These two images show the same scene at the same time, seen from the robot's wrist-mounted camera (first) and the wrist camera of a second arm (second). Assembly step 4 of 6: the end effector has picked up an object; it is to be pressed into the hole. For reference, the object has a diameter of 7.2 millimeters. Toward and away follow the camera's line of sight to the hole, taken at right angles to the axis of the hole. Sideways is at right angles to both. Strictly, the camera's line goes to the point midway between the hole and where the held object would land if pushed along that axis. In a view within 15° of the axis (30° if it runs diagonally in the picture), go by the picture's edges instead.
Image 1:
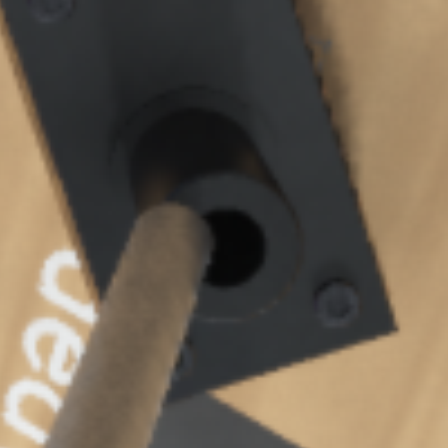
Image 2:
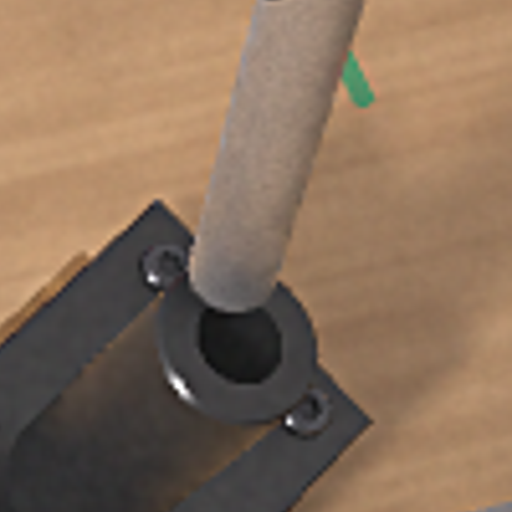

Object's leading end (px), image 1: (172, 240)
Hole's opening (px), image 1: (225, 248)
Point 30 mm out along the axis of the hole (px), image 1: (260, 334)
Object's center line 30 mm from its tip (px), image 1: (115, 393)
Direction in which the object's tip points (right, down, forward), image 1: [0.23, -0.33, 0.91]
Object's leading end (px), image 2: (232, 272)
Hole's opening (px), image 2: (239, 340)
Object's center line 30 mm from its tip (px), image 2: (290, 70)
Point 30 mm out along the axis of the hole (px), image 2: (407, 191)
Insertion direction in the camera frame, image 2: [-0.38, 0.41, 0.83]
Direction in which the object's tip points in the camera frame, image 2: [-0.13, 0.51, 0.85]
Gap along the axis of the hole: 2.2 mm
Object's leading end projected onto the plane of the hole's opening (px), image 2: (222, 282)
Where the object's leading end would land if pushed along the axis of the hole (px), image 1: (170, 235)
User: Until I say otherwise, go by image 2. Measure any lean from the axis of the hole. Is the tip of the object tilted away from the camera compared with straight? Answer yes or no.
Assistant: yes
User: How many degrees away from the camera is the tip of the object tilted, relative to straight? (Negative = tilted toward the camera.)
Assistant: 7°
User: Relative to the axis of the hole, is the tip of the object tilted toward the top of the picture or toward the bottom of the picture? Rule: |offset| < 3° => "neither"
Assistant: Down
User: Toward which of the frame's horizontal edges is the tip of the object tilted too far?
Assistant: Toward the bottom edge
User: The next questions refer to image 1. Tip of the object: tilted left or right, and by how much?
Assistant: Right by 12°
